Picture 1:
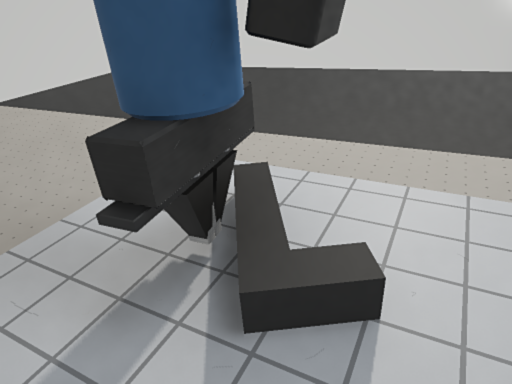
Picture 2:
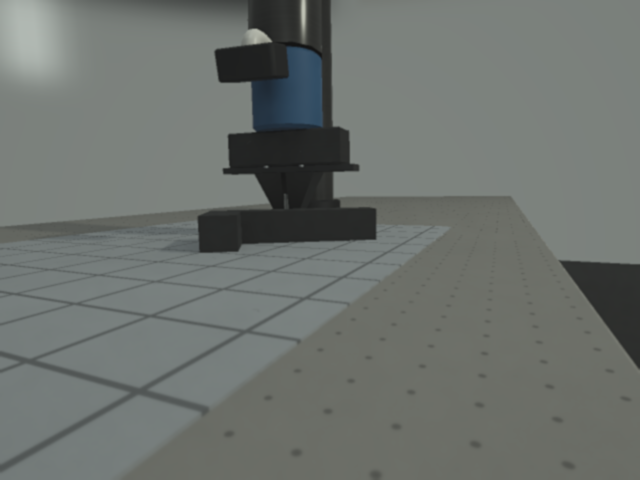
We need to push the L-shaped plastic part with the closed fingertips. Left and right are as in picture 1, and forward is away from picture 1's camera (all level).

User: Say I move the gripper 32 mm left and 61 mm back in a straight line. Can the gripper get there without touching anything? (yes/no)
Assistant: yes
